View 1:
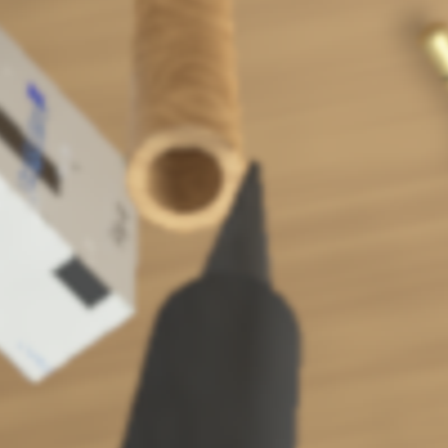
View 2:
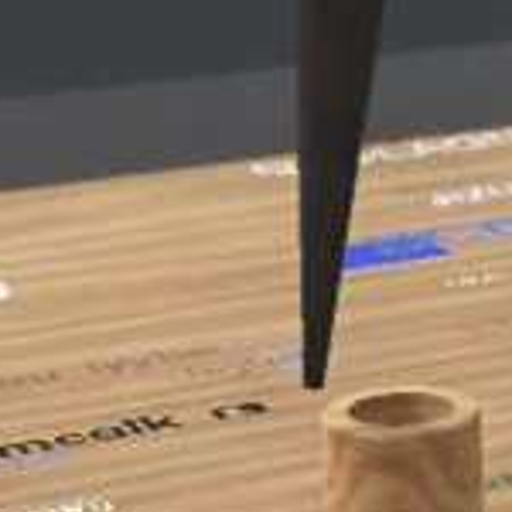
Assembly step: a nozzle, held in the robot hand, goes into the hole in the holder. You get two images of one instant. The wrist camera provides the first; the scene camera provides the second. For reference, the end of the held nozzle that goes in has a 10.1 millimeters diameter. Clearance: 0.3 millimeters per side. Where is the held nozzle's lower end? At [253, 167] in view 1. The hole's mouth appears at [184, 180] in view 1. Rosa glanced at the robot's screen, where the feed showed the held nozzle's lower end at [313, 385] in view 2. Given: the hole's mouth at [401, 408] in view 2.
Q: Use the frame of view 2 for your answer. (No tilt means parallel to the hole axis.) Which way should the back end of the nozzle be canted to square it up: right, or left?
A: It should be canted left.

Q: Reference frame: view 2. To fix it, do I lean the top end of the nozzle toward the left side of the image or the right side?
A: Left side

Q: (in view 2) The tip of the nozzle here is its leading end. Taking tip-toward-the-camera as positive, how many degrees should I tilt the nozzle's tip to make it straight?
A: 7 degrees

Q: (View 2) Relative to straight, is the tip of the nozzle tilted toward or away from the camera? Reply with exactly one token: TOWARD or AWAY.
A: AWAY

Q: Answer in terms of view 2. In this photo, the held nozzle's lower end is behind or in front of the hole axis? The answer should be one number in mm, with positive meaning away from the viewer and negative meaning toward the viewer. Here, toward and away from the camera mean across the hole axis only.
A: -5.2

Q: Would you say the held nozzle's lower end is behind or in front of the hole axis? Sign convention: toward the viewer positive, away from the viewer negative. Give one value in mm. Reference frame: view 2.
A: 5.2
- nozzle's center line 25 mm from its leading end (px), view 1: [242, 241]
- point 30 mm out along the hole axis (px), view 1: [186, 303]
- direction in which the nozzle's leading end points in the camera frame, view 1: [-0.01, -0.32, 0.95]
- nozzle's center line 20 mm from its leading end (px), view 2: [326, 189]
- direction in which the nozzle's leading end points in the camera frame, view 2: [-0.10, 0.90, 0.42]
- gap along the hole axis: 4.4 mm
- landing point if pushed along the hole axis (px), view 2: [315, 429]
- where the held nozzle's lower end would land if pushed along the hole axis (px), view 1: [252, 151]

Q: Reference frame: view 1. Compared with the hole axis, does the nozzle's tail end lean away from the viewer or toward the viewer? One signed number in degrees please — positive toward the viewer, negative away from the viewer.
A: 8

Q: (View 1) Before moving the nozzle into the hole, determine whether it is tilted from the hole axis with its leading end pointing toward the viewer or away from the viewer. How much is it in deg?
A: 8 degrees away
